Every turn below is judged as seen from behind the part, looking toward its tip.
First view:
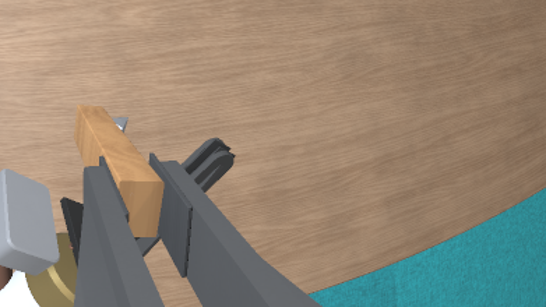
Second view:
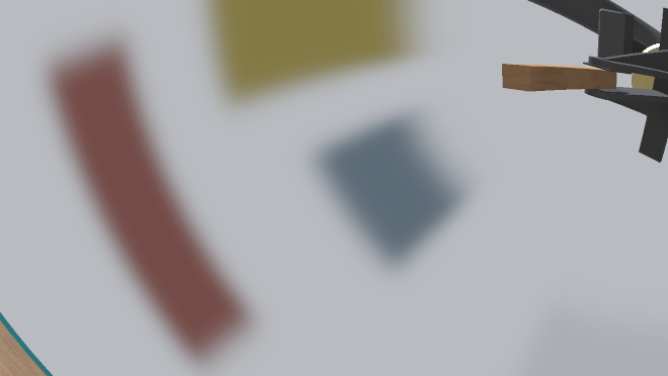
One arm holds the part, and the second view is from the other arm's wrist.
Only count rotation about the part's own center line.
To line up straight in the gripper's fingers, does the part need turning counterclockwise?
Yes
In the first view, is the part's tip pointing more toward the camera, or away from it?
Away
